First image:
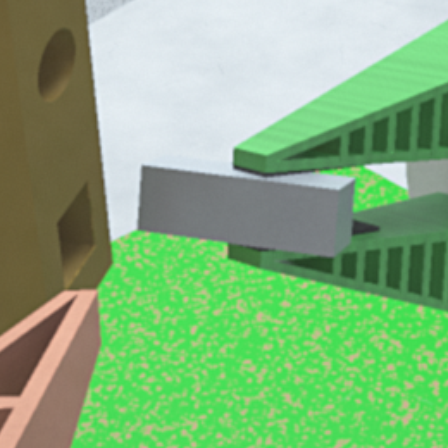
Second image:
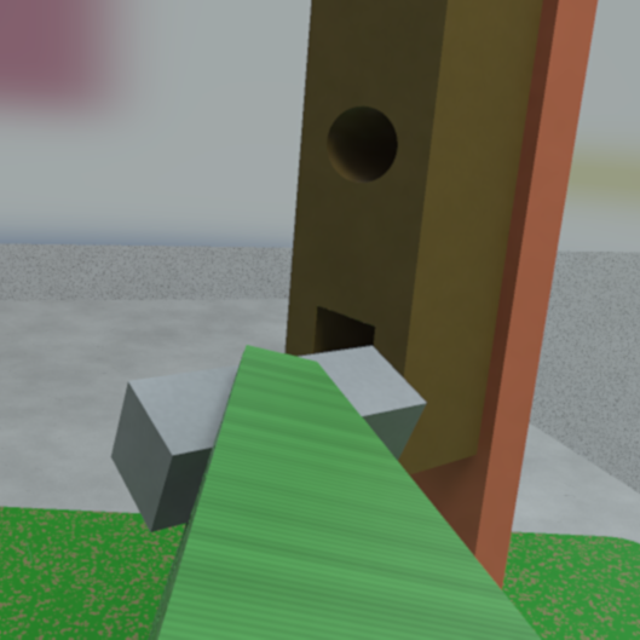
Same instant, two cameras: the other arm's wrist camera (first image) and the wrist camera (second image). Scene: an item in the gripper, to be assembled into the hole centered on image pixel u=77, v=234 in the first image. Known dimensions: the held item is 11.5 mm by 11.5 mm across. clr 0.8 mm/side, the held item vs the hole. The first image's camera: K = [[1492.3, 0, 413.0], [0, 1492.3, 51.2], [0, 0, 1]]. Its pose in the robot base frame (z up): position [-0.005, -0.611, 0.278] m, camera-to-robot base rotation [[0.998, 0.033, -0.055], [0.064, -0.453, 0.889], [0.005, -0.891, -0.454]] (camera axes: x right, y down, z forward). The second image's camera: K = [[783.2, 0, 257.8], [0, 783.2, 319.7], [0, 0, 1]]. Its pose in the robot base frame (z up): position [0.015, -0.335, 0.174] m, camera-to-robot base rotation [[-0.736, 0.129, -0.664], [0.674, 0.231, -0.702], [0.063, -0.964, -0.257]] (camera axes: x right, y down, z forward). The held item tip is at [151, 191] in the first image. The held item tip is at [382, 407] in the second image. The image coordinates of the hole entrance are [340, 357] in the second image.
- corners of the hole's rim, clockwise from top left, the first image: [88, 180], [95, 245], [65, 290], [57, 223]
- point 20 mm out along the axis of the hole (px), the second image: [231, 375]
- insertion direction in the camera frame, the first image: [-0.98, -0.09, 0.16]
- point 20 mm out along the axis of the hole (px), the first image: [193, 247]
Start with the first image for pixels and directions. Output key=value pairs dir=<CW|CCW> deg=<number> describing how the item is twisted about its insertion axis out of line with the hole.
dir=CW deg=22
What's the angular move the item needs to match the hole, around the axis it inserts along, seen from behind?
22 degrees counterclockwise
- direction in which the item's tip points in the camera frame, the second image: [0.83, -0.09, 0.55]
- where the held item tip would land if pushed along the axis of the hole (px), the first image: [113, 187]
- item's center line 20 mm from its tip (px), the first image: [260, 206]
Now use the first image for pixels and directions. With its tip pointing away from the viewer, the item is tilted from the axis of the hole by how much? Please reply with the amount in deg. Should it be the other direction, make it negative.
2
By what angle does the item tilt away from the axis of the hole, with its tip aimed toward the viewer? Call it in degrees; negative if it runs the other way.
-2
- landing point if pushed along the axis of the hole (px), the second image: [419, 398]
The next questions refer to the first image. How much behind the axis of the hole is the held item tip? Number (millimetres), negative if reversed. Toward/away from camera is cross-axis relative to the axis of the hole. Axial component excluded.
14.2
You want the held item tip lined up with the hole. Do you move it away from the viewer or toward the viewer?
toward
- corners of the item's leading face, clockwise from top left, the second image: [372, 346], [426, 402], [393, 468], [344, 410]
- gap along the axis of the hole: 7.0 mm
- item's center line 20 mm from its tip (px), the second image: [256, 432]
